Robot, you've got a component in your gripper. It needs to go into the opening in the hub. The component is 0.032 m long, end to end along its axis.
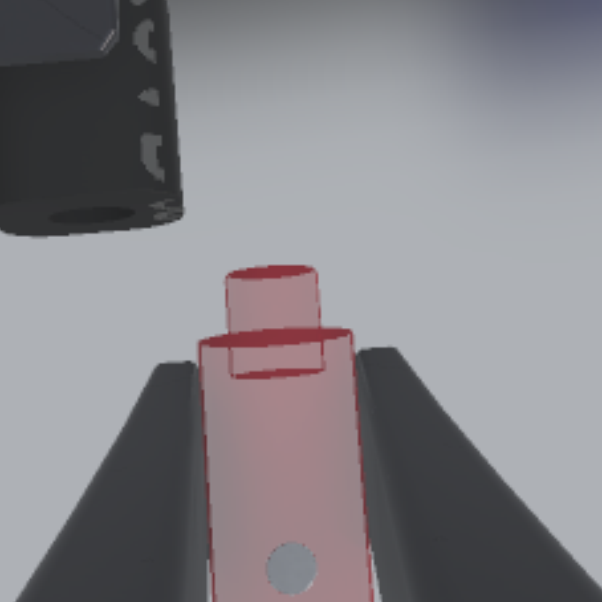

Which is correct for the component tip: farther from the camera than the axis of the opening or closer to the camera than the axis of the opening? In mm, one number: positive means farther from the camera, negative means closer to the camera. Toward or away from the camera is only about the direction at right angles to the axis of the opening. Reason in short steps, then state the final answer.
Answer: Tip at [270, 272], opening at [91, 215]
Gap along the axis ≈ 10.8 mm
Pushed straight in, it lands at [260, 147]
Its miss has a component of 54.4 px closer to the camera
Scale that way ≈ 2.09 px/mm
Offset = 54.4 / 2.09 = 26.0 mm
Answer: -26.0
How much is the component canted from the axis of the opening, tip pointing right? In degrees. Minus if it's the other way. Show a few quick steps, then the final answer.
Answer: Tip at [270, 272]
20 mm back along its center line: [287, 514]
If it were straight, that would be at [291, 514]
The difference has a component of 4.5 px left
At about 12.2 px/mm, that's 4.5 / 12.2 = 0.4 mm
Its back end leans asin(0.4 / 20) = 1° that way, so its tip points right
Answer: 1
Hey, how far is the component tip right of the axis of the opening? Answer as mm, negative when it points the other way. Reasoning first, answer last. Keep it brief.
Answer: Tip at [270, 272], opening at [91, 215]
Gap along the axis ≈ 10.8 mm
Pushed straight in, it lands at [260, 147]
Its miss has a component of 172.1 px right
Scale that way ≈ 10.85 px/mm
Offset = 172.1 / 10.85 = 15.9 mm
Answer: 15.9
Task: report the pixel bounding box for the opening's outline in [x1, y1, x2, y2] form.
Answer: [47, 207, 135, 223]
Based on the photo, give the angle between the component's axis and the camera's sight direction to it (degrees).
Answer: 82°
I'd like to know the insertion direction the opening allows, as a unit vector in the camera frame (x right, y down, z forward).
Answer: [-0.09, -0.97, 0.24]
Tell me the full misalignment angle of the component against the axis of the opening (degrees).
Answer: 1°
